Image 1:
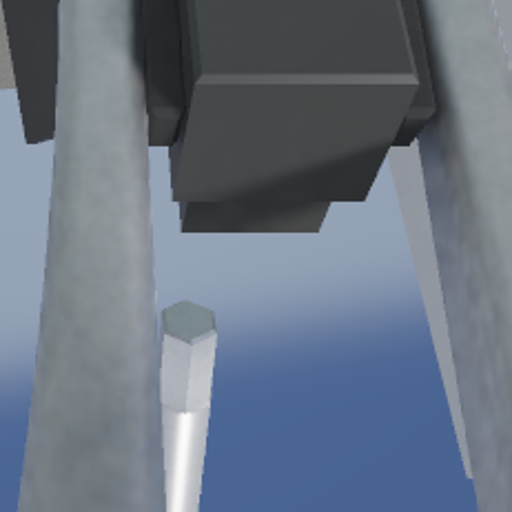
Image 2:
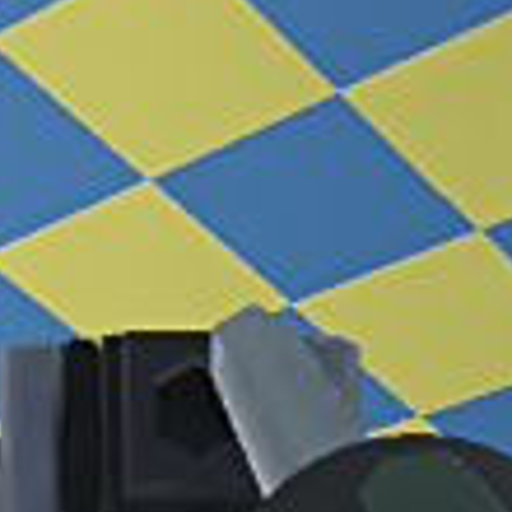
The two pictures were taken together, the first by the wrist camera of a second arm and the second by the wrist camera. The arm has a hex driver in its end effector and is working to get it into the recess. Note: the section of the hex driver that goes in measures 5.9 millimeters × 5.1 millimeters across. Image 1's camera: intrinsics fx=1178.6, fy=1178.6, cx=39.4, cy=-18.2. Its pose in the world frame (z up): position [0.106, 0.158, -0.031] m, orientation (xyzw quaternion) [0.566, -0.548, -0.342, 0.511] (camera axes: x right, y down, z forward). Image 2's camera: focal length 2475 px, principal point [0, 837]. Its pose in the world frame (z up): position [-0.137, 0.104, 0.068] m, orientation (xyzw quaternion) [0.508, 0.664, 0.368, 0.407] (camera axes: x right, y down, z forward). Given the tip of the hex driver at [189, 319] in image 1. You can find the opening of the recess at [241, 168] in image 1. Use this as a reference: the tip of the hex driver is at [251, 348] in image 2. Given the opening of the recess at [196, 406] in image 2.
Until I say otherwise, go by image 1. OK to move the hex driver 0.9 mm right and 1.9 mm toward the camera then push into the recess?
Not yet. That move goes the wrong way. Swing the hex driver's rear end 7° left and 21° away from the camera, pivoting on its tip. Shift the hex driver 0.9 mm right and 1.9 mm away from the camera. Then slide it straight in.
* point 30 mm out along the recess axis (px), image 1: [200, 315]
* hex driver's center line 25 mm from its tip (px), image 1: [173, 485]
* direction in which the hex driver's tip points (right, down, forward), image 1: [0.01, -0.86, -0.51]
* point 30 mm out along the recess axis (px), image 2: [231, 316]
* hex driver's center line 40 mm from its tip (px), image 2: [332, 496]
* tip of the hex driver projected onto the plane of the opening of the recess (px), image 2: [217, 425]
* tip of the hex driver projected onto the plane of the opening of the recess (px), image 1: [224, 185]
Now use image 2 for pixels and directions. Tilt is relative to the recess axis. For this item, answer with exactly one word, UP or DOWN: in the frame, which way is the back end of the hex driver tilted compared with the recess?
DOWN
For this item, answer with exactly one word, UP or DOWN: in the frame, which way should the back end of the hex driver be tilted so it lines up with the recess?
UP
